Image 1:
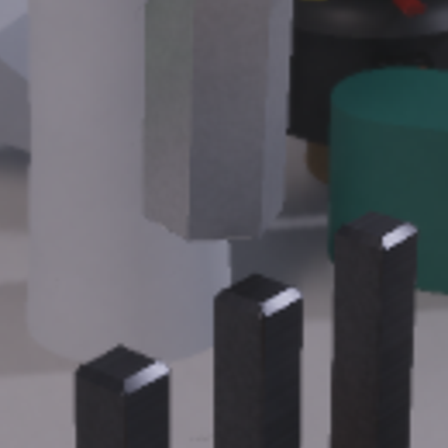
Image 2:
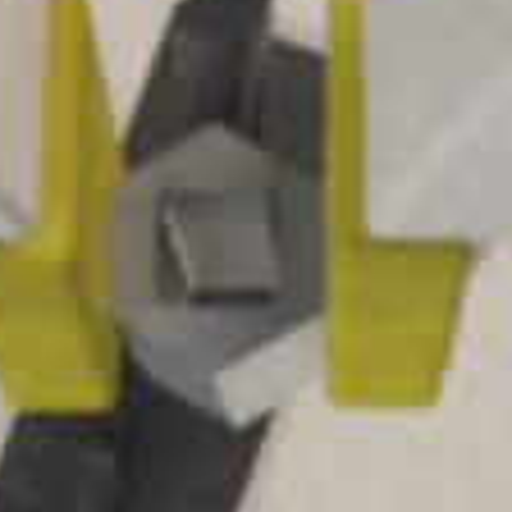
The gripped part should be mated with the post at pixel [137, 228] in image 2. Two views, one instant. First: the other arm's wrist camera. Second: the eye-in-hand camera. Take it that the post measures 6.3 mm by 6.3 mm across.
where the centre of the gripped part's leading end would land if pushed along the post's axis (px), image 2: (236, 336)
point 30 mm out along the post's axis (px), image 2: (117, 153)
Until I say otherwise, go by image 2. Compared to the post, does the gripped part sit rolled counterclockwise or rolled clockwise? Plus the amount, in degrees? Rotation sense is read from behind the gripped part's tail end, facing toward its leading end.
20 degrees counterclockwise
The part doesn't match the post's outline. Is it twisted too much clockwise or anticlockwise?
anticlockwise
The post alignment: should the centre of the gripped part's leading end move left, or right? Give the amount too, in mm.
7.5 mm left
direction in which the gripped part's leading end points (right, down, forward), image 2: [0.00, 0.11, 0.99]
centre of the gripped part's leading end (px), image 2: (236, 332)
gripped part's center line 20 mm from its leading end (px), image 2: (227, 295)
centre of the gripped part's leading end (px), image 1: (213, 213)
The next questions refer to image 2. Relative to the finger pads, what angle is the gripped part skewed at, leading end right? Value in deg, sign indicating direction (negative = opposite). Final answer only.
0
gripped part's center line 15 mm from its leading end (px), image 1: (217, 72)
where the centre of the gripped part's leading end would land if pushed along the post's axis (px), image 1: (213, 242)
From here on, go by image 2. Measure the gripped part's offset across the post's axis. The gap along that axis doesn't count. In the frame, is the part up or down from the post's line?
It's down from the line in the frame.
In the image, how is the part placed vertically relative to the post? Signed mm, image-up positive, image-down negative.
-8.2 mm
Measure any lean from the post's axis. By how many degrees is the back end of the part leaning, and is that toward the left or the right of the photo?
2°, toward the left.
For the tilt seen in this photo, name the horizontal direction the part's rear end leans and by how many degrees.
Left, 2°
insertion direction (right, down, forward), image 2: [-0.04, 0.09, 1.00]
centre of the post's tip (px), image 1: (258, 288)
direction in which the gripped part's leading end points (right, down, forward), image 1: [-0.02, 0.92, 0.40]
